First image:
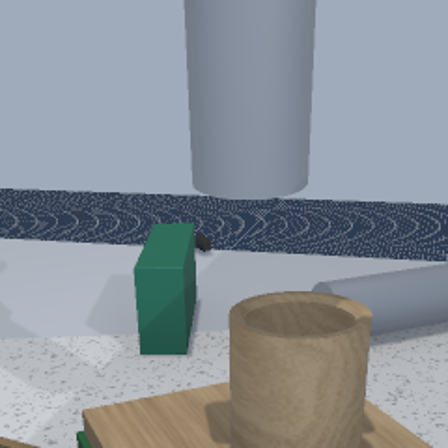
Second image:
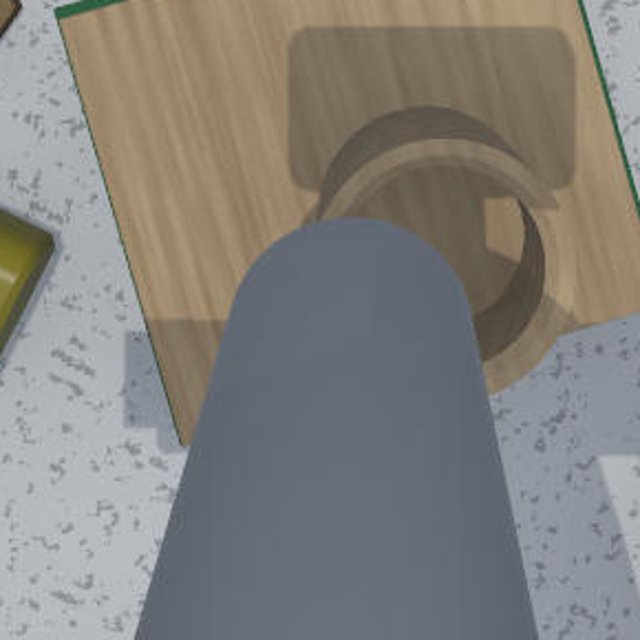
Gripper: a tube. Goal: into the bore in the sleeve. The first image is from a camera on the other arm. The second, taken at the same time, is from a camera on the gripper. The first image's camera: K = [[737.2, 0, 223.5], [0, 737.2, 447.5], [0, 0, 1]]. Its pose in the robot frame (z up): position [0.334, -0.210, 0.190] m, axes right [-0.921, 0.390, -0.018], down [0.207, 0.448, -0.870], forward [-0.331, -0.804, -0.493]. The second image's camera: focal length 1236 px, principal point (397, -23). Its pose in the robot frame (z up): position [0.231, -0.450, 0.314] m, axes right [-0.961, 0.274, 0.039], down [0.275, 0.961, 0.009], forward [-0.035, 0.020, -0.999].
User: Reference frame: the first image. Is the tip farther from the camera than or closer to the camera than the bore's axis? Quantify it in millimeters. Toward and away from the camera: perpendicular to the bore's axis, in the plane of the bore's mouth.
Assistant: closer, 1.6 mm
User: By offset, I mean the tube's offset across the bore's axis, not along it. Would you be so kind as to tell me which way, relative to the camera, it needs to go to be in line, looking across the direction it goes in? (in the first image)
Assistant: Away from the camera
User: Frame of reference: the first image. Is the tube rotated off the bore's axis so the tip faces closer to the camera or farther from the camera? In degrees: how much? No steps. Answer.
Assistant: farther, 6.4°
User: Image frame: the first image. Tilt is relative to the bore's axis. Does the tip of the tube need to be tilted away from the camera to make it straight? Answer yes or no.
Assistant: no
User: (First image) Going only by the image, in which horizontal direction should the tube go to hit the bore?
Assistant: Rightward
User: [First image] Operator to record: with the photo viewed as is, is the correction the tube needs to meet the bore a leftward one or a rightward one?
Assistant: Rightward
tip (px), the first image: (250, 181)
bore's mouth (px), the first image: (299, 313)
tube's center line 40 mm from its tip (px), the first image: (249, 14)
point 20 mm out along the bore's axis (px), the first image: (302, 246)
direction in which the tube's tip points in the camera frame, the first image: [0.02, 0.81, 0.59]
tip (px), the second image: (350, 336)
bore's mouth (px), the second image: (443, 271)
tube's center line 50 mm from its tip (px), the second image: (341, 562)
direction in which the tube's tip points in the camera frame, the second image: [-0.02, -0.12, 0.99]
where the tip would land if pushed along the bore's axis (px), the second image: (350, 264)
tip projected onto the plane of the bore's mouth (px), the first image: (250, 314)
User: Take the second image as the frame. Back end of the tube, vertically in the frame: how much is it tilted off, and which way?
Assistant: 6.3°, down
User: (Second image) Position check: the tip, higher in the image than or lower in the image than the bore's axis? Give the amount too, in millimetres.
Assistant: higher, 1.2 mm
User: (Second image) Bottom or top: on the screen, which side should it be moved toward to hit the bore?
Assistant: bottom
